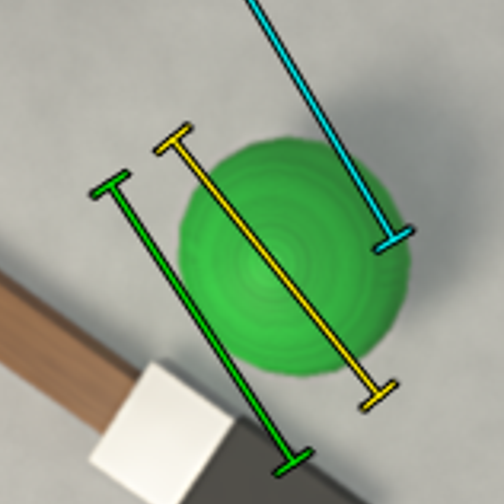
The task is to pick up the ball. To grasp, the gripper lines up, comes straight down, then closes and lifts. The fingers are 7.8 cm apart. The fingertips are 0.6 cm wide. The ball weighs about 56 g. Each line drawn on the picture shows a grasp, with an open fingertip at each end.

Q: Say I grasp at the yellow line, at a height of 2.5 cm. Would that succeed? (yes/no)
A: yes
